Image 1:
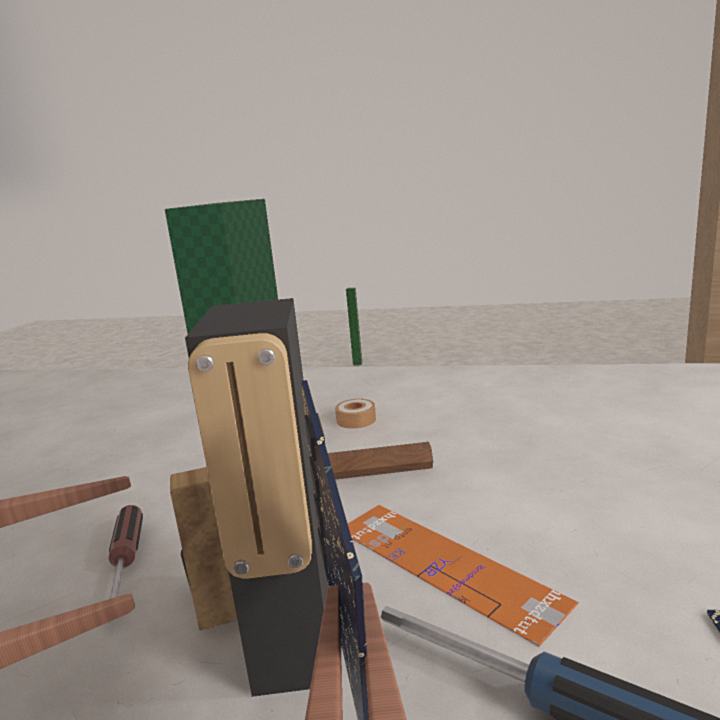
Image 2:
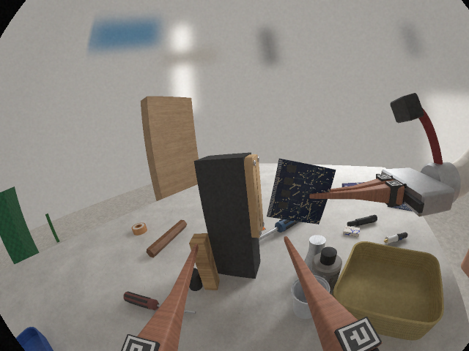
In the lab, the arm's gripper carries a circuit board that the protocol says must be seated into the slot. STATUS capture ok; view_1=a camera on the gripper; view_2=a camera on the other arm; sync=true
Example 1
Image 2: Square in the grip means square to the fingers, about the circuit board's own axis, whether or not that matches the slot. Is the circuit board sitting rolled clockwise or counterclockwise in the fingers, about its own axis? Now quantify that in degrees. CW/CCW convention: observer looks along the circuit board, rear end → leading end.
clockwise, 1.4°
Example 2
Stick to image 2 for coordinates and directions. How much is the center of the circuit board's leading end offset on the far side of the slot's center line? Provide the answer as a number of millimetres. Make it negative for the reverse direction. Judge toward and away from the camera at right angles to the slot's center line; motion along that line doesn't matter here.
20.5
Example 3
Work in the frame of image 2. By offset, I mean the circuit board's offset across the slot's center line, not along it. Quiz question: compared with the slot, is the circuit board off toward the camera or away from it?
Away from it
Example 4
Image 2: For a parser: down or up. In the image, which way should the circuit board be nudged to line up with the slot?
down
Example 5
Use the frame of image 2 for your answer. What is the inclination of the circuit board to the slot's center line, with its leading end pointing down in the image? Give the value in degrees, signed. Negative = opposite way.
-10.7
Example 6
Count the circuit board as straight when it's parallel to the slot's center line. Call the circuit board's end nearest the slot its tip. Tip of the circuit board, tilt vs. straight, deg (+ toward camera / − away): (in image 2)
12.9°
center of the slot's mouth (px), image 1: [246, 464]
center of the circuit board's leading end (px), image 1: [314, 473]
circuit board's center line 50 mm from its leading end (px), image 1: [349, 620]
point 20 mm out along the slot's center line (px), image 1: [237, 496]
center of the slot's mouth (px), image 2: [258, 196]
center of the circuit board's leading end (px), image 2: [272, 189]
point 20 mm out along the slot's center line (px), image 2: [278, 196]
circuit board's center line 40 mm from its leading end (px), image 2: [307, 195]
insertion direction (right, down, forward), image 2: [-0.96, 0.03, 0.28]
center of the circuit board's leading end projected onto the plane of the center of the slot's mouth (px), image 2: [262, 189]
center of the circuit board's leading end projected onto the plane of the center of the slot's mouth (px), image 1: [314, 456]
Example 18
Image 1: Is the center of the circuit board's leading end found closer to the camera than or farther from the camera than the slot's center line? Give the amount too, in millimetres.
closer, 5.7 mm
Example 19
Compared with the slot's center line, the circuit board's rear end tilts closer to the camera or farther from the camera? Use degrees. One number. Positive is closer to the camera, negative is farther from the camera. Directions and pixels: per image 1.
-12.2
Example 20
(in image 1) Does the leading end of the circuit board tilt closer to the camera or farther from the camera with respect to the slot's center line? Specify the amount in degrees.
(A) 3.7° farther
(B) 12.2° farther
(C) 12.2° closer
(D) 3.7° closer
C
